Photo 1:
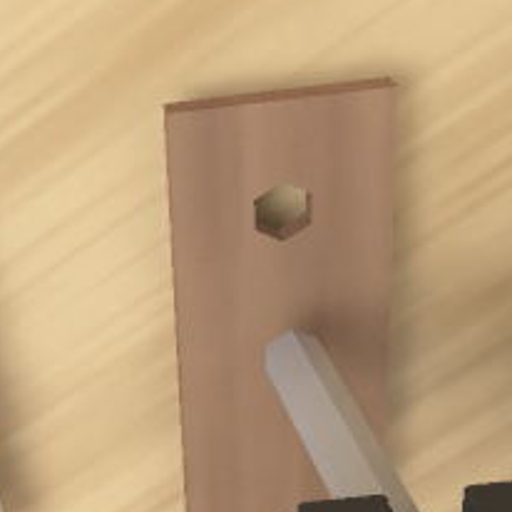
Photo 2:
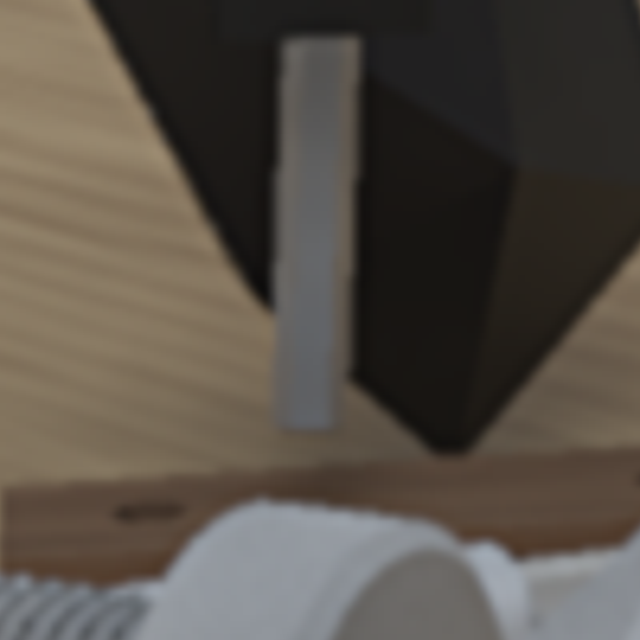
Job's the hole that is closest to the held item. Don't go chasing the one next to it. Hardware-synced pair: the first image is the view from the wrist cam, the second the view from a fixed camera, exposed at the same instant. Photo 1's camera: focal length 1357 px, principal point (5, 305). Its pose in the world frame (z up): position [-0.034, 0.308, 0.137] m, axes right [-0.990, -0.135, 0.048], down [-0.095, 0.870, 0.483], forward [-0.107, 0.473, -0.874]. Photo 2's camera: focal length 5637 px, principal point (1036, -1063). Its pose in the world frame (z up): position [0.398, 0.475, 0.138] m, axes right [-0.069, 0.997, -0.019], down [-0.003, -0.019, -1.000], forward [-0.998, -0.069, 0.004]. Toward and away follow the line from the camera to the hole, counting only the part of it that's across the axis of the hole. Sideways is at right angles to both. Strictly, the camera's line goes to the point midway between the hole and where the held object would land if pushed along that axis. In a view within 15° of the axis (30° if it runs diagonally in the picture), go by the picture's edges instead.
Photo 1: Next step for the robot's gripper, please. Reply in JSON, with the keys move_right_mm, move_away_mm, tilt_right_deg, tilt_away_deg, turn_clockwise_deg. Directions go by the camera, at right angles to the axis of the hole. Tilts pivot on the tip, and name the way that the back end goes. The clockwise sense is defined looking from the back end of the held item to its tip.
{"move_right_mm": 5.8, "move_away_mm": -12.2, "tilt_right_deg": -3, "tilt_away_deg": -4, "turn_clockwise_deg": 0}
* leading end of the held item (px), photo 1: (290, 352)
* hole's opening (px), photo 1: (283, 212)
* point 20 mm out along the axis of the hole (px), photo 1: (331, 302)
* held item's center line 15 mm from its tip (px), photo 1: (336, 436)
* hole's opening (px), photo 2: (149, 512)
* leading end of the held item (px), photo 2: (308, 428)
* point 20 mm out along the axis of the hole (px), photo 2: (145, 278)
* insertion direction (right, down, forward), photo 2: [0.02, 1.00, 0.00]
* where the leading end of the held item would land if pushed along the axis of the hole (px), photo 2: (309, 504)
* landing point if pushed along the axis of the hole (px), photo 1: (276, 322)
